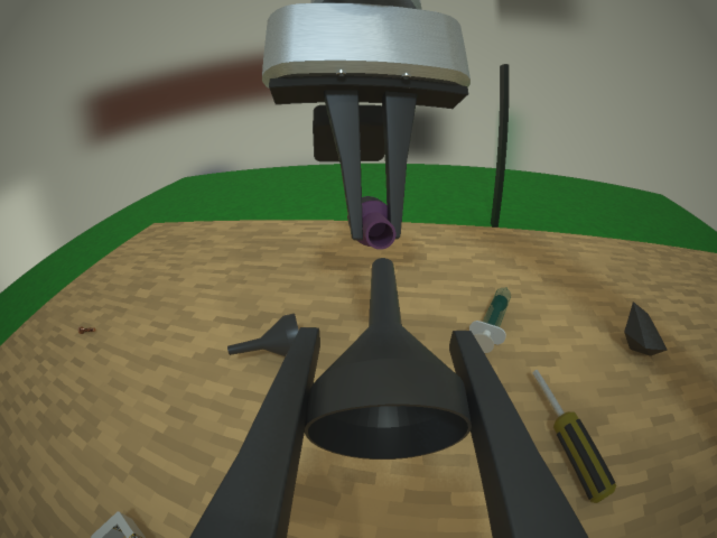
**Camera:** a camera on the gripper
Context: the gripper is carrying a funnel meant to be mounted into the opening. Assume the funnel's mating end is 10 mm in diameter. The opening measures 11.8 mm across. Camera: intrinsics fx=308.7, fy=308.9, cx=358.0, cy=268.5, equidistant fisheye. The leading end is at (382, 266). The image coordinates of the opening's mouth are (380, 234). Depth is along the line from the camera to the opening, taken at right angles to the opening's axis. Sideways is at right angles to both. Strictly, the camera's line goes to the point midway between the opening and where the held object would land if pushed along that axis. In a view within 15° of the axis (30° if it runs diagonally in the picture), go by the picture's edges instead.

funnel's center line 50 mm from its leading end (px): (387, 392)
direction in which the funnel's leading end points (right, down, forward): [0.03, -0.63, 0.77]
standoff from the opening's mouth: 35.2 mm
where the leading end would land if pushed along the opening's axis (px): (370, 241)
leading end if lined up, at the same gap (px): (396, 257)
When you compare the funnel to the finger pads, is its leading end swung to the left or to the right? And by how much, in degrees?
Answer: 0°
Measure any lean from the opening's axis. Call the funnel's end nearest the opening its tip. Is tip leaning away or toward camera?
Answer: toward
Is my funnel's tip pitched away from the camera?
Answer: No.
